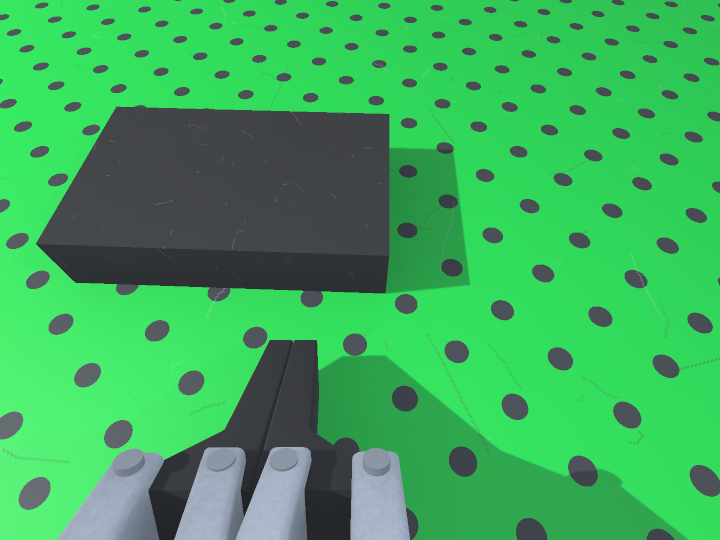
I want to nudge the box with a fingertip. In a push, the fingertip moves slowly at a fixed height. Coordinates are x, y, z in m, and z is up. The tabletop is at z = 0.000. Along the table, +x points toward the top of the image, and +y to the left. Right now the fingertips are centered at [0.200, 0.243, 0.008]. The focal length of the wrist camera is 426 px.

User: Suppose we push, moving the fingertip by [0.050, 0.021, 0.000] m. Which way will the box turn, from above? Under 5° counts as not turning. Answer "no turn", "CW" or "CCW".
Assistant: no turn

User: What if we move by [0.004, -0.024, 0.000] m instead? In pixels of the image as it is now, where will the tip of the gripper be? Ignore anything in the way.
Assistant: [382, 352]

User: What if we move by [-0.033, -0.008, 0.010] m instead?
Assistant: [313, 500]
